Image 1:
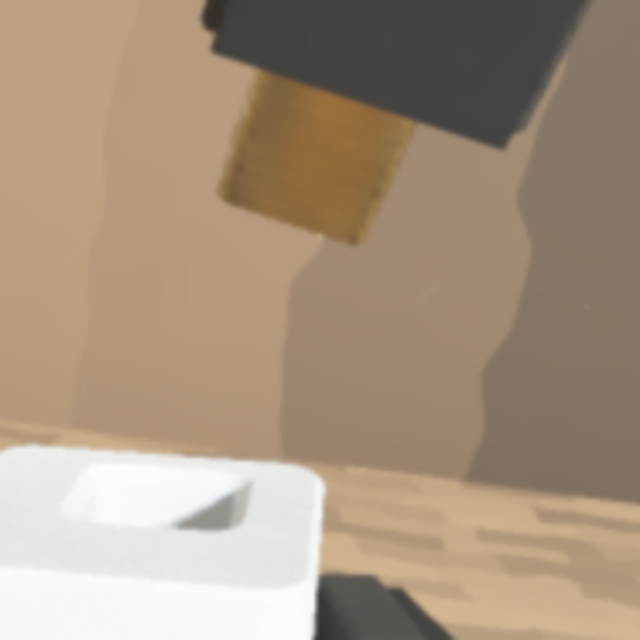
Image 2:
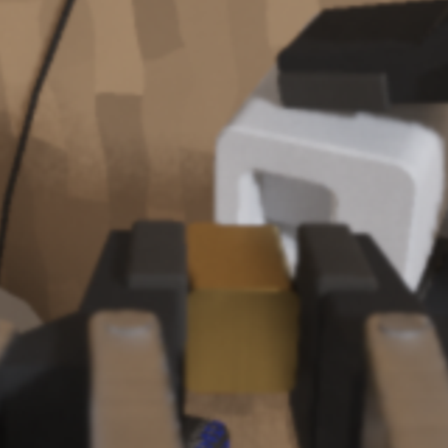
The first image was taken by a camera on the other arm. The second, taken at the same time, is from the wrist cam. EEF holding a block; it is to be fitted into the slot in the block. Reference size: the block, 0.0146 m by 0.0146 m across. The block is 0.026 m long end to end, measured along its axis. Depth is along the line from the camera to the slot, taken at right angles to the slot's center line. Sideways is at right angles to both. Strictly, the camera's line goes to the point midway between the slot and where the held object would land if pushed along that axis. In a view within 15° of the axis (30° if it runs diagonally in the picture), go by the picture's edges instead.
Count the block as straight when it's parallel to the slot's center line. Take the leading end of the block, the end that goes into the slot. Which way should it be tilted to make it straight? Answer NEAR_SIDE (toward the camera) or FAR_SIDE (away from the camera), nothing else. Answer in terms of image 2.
NEAR_SIDE

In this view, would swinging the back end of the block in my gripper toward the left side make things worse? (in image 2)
No

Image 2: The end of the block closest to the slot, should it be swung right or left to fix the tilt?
It should be swung right.

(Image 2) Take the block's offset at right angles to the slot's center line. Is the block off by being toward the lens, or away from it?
Toward the lens, 12.1 mm.

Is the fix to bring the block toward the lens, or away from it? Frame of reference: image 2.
Away from the lens, 12.1 mm.

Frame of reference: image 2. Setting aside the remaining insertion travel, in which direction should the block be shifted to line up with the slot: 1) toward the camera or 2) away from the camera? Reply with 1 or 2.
2
